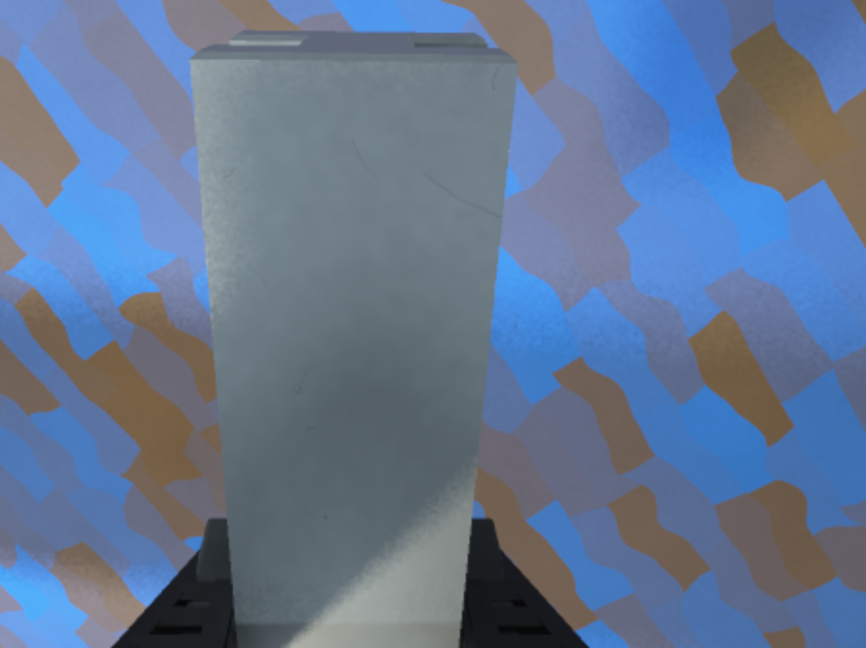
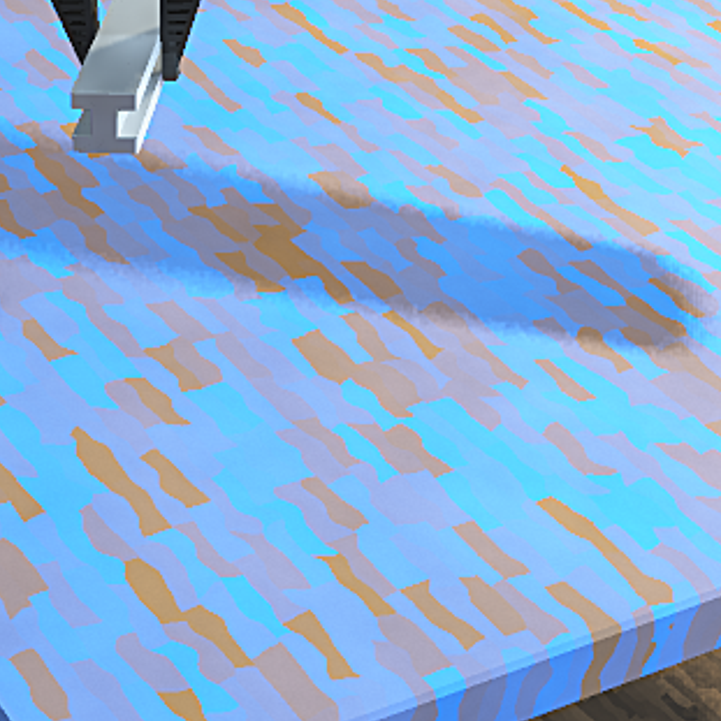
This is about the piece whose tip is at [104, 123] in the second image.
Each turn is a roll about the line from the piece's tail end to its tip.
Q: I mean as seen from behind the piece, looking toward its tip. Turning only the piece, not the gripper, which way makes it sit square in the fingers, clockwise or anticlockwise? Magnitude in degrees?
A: Clockwise, 2 deg

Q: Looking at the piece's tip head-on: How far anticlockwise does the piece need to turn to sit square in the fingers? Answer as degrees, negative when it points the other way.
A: +2

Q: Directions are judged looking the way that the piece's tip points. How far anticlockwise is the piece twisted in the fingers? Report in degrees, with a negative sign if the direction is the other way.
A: +2
